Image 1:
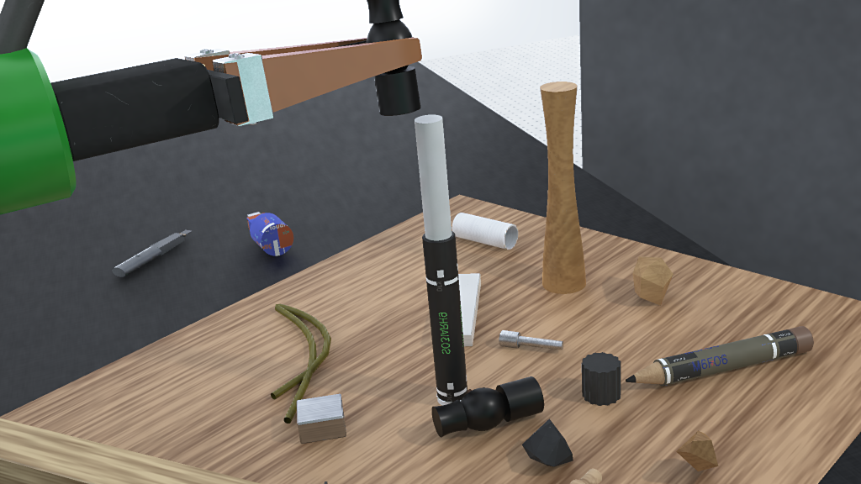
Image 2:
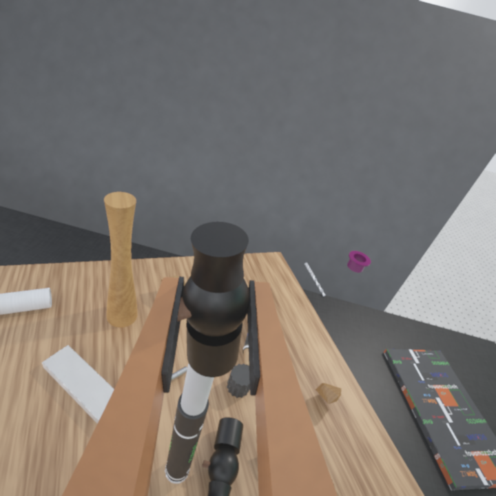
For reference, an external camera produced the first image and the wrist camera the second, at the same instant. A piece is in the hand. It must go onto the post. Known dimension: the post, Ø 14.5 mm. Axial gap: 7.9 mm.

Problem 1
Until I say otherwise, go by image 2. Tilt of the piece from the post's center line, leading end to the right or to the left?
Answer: Right
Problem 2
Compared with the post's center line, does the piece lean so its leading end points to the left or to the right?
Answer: Right
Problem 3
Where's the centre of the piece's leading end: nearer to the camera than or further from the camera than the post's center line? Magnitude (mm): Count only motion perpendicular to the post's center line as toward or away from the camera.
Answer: 15.5 mm nearer
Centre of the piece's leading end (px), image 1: (400, 111)
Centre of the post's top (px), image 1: (428, 119)
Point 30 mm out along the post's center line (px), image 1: (423, 61)
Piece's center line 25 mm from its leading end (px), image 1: (392, 61)
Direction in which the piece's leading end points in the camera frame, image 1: [0.14, 0.94, 0.32]
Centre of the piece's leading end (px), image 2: (212, 353)
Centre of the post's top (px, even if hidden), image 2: (210, 333)
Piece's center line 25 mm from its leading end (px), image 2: (215, 313)
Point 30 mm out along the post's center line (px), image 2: (221, 288)
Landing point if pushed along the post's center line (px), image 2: (209, 364)
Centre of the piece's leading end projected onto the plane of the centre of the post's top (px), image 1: (401, 126)
